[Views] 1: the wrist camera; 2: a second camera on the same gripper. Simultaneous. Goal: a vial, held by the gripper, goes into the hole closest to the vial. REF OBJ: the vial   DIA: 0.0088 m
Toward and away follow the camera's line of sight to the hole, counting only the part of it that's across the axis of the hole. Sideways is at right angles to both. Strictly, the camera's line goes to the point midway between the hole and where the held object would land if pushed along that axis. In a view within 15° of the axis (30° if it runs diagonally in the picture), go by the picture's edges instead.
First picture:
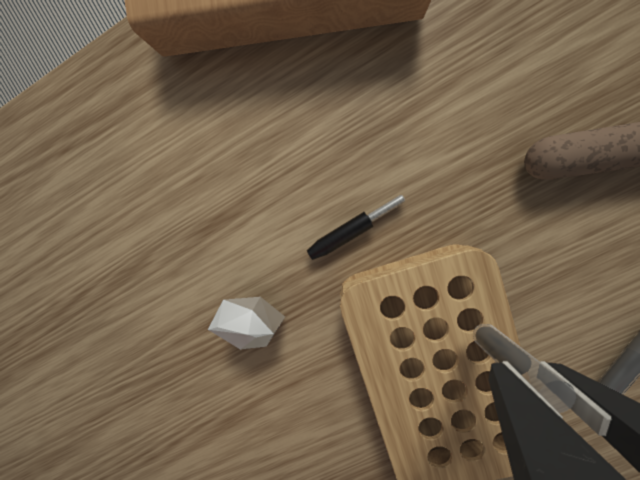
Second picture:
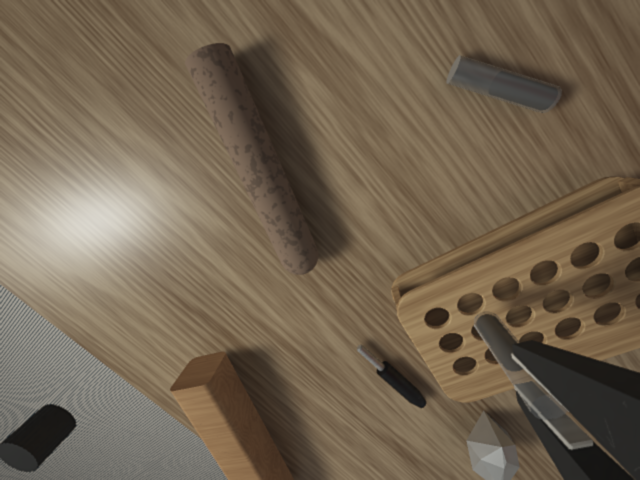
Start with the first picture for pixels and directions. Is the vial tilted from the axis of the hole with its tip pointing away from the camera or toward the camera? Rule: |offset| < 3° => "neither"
neither

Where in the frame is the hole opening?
(470, 320)

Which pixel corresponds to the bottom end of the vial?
(483, 334)

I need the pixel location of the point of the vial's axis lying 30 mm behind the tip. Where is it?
(539, 381)

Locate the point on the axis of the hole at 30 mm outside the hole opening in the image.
(514, 357)

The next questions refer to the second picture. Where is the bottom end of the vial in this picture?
(485, 320)

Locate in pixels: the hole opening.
(471, 304)

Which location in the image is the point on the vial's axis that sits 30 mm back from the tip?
(534, 386)

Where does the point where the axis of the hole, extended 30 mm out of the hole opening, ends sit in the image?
(509, 357)

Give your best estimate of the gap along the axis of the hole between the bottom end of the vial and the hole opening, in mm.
11.2 mm

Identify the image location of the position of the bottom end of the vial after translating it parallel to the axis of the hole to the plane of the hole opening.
(473, 304)

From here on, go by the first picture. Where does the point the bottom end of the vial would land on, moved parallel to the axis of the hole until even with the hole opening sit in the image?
(470, 322)
